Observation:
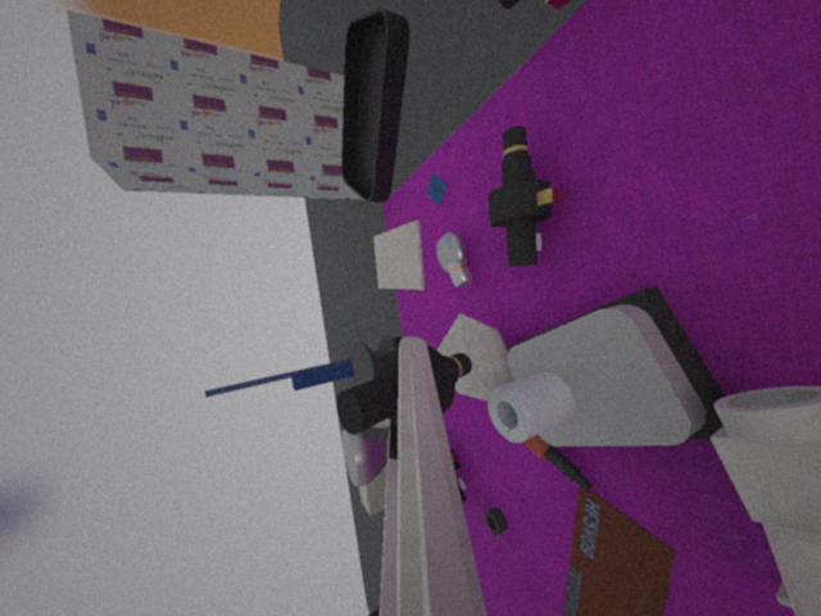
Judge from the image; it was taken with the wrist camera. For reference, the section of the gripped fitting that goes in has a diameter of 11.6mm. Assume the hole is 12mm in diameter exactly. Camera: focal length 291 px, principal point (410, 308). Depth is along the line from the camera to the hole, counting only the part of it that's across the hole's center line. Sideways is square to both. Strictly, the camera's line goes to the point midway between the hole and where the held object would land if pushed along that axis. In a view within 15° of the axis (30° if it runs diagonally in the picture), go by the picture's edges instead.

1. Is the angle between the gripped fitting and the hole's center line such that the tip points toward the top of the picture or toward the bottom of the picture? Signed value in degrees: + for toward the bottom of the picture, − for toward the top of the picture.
-6

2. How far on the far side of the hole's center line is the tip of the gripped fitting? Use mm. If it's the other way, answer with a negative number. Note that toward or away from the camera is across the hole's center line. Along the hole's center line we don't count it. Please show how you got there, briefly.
Tip at (462, 363), hole at (506, 415)
Gap along the axis ≈ 2.0 mm
Pushed straight in, it lands at (465, 362)
Its miss has a component of 18.6 px to the far side
Scale that way ≈ 1.3 px/mm
Offset = 18.6 / 1.3 = 14.3 mm
So: 14.3

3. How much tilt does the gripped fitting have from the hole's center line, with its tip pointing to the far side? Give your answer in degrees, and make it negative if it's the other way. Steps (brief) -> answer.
If it were straight, the gripped fitting would be seen about 55° from end-on
It's seen about 36° from end-on
Its rear end leans 55 - 36 = 19° to the near side, so its tip points to the far side
So: 19
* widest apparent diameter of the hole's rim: 30 px
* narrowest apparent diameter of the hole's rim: 17 px
